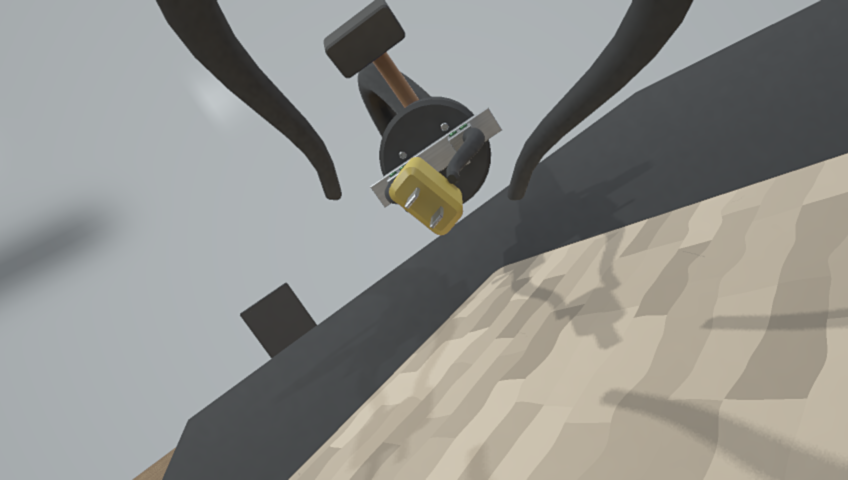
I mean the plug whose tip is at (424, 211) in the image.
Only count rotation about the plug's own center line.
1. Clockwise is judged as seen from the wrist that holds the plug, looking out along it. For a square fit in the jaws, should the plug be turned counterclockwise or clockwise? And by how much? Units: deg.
16.7° counterclockwise
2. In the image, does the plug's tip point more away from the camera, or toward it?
Toward
